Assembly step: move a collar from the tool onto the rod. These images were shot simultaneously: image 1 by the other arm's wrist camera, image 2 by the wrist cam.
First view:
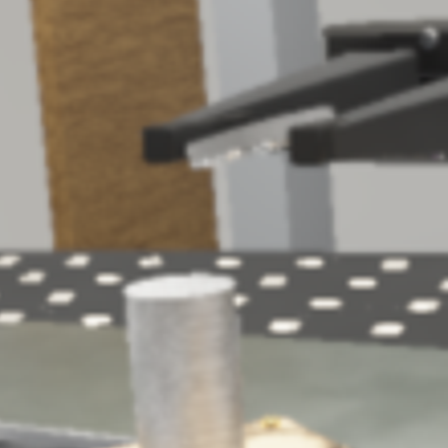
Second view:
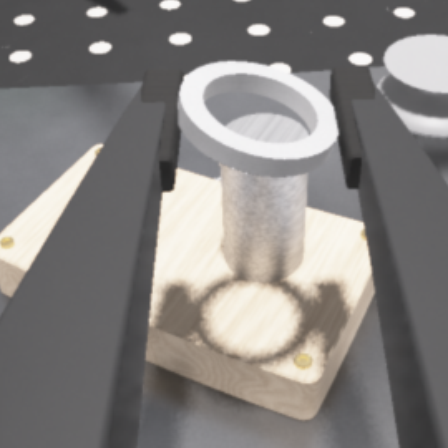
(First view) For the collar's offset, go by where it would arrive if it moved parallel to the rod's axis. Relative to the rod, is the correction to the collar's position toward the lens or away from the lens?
Toward the lens

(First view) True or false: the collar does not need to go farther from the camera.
True

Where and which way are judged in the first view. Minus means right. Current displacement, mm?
-20.3 mm

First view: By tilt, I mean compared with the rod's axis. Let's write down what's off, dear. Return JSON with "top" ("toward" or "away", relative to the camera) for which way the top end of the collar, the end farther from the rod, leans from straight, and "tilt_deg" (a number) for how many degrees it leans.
{"top": "away", "tilt_deg": 9}

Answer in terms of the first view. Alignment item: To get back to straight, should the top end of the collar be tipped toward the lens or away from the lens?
The top end should be tipped 9° toward the lens.

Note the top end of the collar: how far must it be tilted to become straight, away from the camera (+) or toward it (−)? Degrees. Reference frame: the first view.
-9°

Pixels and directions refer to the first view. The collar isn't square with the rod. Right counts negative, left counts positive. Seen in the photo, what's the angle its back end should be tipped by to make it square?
-11°

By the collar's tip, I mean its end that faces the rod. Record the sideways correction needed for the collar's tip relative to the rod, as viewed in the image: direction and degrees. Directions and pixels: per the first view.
Left, 11°
